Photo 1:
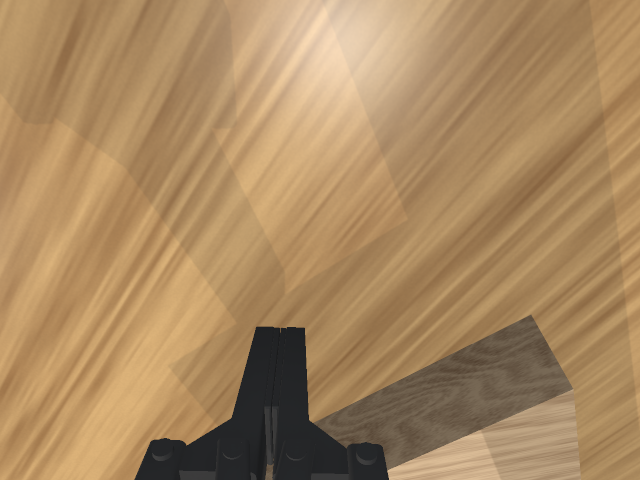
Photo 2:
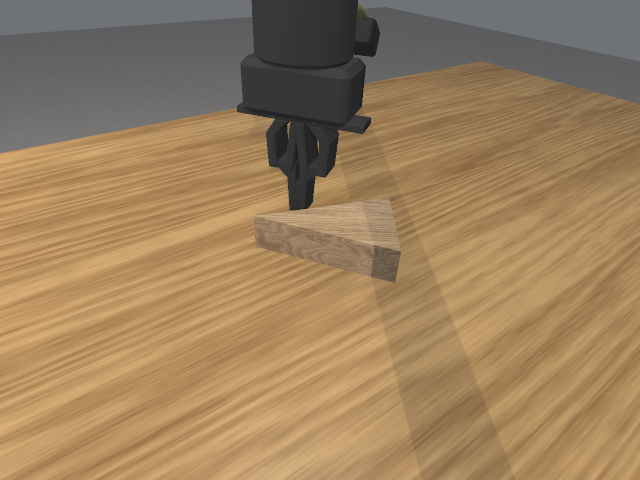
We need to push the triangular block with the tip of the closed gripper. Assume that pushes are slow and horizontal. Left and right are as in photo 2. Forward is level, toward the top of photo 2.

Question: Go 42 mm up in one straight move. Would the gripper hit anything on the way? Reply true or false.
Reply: false
